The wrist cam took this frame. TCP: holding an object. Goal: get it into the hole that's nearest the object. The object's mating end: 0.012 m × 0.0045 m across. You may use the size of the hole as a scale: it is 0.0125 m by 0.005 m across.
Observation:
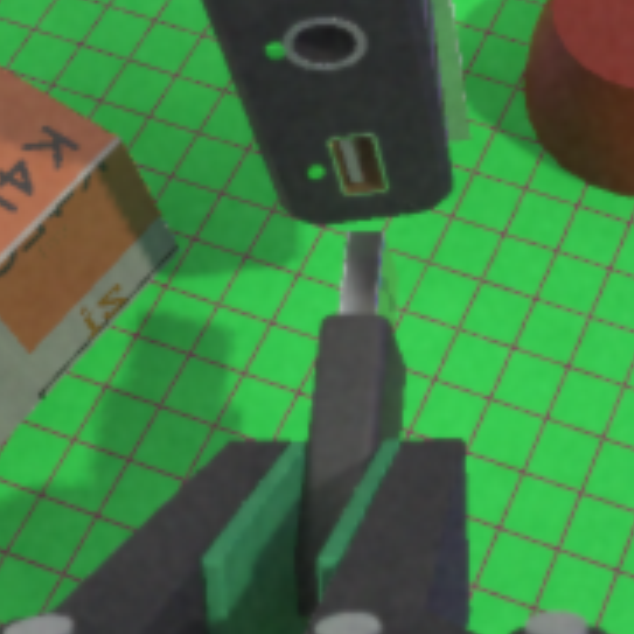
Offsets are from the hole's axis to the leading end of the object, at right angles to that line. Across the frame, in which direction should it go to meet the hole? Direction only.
left
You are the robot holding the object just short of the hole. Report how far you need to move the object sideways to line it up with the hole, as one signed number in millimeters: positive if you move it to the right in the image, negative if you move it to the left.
-1 mm
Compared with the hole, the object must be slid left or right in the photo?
Left
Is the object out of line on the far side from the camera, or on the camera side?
On the far side from the camera, 2 mm.
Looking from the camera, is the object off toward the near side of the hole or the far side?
Far side
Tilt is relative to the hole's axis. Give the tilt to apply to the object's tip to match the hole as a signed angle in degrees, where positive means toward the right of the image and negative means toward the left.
-9.0°
